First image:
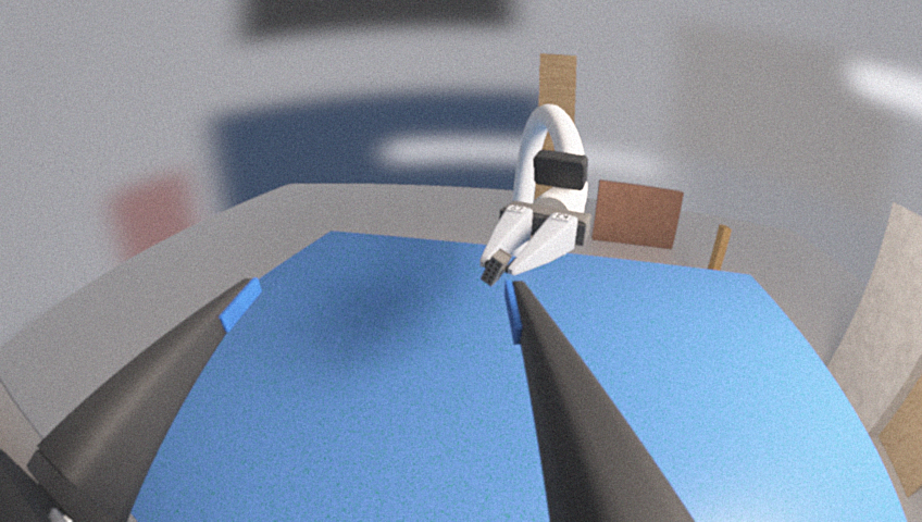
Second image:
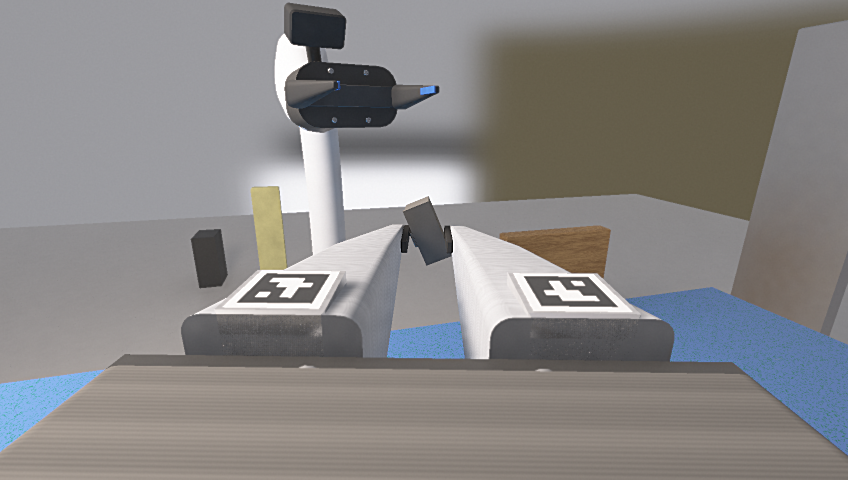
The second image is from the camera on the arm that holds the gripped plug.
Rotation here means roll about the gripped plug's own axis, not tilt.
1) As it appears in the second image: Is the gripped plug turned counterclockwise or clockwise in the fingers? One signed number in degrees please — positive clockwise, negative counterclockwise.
-23
